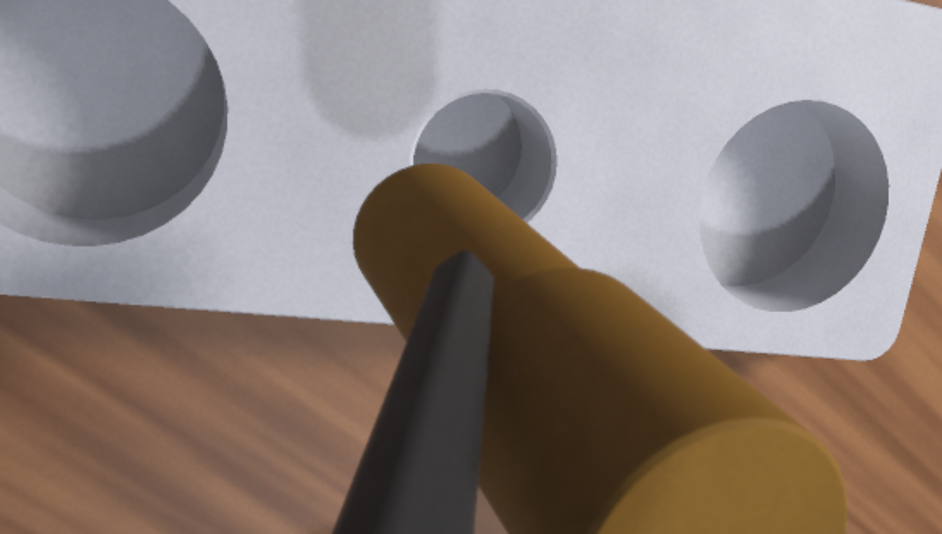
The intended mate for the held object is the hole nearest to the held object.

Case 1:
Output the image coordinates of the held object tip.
x=425, y=234

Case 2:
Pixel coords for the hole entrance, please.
x=484, y=165

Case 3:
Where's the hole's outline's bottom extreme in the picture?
x=486, y=235

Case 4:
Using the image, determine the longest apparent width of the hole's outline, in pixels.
144 px

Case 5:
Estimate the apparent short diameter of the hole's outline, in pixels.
136 px

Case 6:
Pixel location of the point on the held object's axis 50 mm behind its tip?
x=558, y=384

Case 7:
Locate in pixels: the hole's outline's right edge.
x=552, y=161

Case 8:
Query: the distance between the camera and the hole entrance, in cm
18.5 cm

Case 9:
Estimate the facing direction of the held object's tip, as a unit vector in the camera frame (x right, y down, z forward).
[-0.38, -0.32, 0.87]

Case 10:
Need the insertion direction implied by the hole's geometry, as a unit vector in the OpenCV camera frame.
[-0.32, -0.24, 0.92]

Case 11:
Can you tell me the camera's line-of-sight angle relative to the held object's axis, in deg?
25°

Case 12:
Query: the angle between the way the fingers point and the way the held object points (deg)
24°

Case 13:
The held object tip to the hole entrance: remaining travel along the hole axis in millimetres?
31 mm

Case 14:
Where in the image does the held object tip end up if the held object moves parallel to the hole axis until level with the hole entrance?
x=388, y=192

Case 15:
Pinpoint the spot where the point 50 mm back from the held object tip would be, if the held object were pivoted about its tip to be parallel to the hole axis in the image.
x=528, y=350

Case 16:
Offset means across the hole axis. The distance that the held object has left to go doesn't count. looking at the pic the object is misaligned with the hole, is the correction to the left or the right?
to the right

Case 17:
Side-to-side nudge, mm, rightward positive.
18 mm

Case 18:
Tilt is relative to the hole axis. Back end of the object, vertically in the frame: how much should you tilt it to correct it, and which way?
5°, up

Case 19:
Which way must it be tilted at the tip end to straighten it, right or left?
right

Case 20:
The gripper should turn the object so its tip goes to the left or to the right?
So the tip goes to the right.

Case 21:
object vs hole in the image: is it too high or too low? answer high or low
low
